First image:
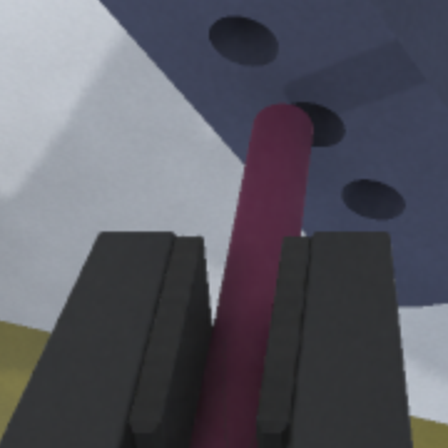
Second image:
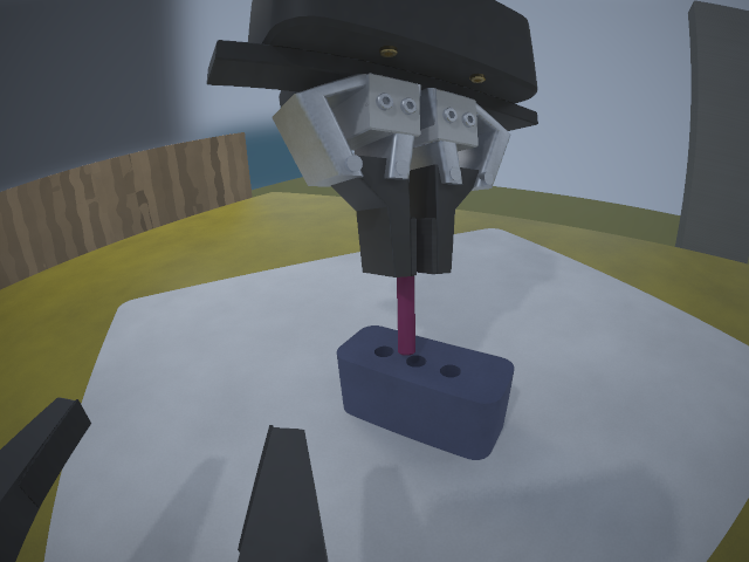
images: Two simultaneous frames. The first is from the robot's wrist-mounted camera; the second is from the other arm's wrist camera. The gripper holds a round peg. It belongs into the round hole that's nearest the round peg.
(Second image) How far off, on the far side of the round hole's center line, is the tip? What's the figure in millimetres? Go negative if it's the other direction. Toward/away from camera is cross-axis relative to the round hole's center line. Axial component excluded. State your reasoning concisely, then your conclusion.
The second image: tip at (406, 353), round hole at (416, 361)
The first image: tip at (283, 124), round hole at (311, 125)
Let g be the gap along the axis, d the offset away from the second image's camera, and s the offset to the right in the second image
s ≈ -3.1 mm
In the second image it looks 2.5 mm out along the axis: 0.81 g + 0.59 d + 0.01 s = 2.5
In the first image it looks 0.8 mm out along the axis: 0.8 g - 0.57 d + 0.2 s = 0.8
Solving: g = 2.4 mm, d = 0.9 mm
So: +0.9
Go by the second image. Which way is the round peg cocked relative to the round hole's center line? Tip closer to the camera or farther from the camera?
closer
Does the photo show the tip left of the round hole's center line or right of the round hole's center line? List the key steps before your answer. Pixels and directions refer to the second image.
Tip at (406, 353), round hole at (416, 361)
Gap along the axis ≈ 2.4 mm
Pushed straight in, it lands at (406, 359)
Its miss has a component of 9.2 px left
Scale that way ≈ 2.97 px/mm
Offset = 9.2 / 2.97 = 3.1 mm
So: left
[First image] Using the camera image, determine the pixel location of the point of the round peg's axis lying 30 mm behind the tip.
(246, 357)
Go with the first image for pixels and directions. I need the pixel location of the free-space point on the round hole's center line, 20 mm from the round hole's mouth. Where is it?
(255, 302)
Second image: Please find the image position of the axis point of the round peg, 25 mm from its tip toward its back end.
(405, 279)
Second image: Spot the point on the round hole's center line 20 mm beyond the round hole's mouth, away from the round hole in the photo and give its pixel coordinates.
(416, 308)
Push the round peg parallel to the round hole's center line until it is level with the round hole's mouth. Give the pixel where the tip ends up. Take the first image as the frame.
(290, 105)
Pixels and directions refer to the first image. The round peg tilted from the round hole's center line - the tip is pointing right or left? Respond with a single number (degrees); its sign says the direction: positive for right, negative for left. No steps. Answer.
-6
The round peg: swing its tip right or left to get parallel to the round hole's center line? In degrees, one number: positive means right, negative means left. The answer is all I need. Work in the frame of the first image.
+6
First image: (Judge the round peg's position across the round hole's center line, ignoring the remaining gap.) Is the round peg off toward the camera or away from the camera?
toward the camera
